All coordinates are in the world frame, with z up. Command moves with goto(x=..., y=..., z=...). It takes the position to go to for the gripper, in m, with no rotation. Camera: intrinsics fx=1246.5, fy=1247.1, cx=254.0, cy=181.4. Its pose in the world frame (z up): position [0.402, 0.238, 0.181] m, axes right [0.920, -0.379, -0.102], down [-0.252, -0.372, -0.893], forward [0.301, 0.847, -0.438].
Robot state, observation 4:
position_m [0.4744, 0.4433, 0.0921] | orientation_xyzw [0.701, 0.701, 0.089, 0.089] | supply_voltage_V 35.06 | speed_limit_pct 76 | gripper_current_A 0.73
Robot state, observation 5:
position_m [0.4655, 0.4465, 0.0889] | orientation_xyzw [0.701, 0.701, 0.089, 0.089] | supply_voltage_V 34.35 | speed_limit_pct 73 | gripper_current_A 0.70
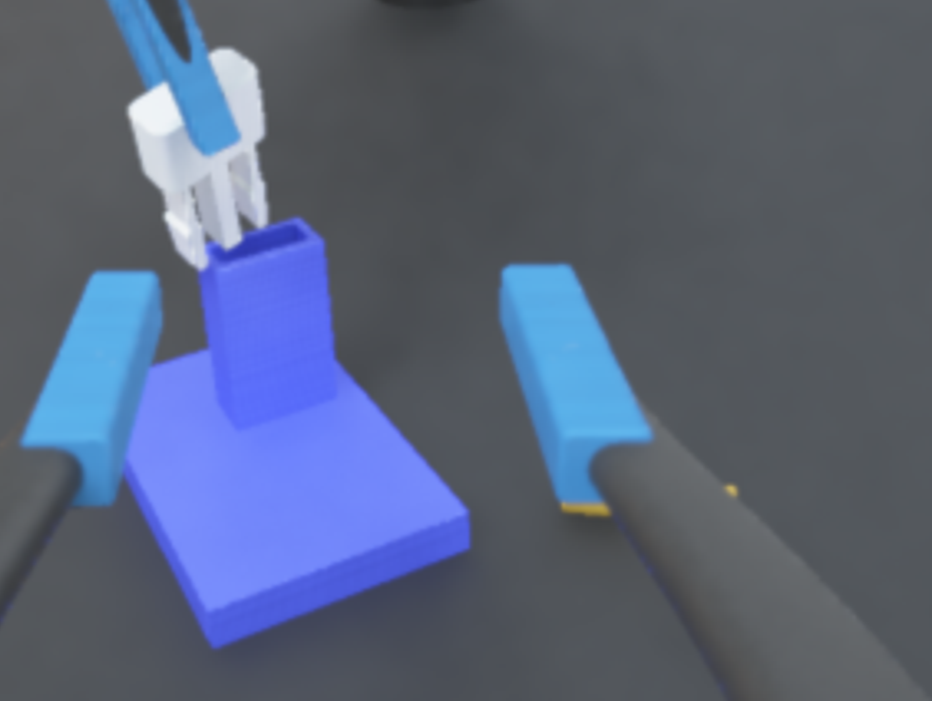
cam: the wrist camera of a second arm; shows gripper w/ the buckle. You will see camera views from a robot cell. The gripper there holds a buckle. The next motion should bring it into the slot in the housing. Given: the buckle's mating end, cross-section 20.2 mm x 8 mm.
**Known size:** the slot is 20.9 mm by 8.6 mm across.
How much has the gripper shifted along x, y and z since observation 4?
[-0.0089, 0.0032, -0.0032]
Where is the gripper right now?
[0.4655, 0.4465, 0.0889]
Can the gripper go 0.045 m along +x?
goto(x=0.5105, y=0.4465, z=0.0889)
